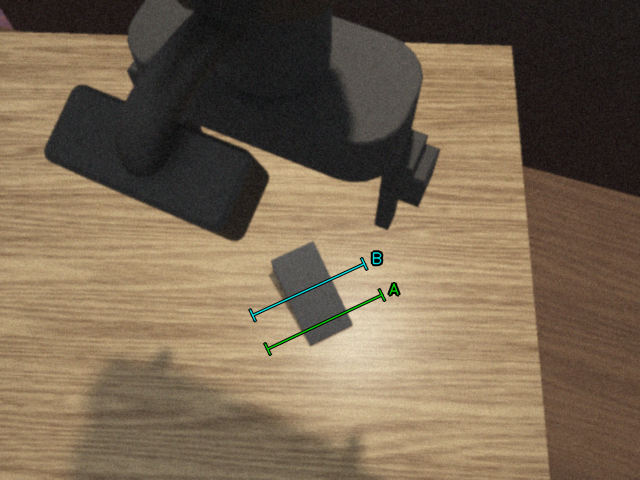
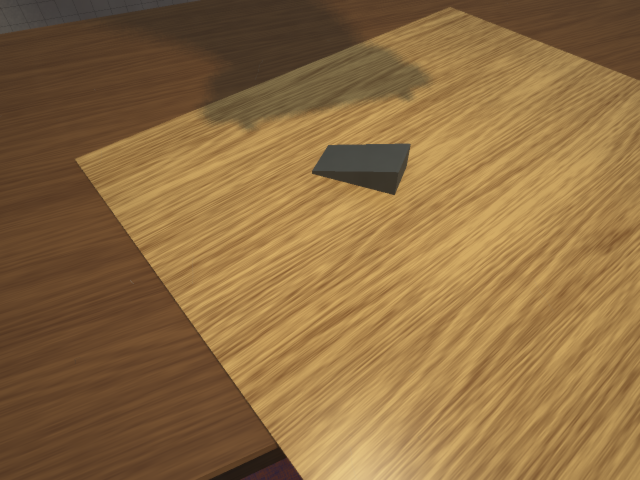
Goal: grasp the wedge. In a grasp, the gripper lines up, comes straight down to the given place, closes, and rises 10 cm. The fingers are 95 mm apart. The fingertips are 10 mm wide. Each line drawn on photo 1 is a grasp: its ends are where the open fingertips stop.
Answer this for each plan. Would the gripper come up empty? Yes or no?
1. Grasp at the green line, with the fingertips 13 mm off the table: Yes
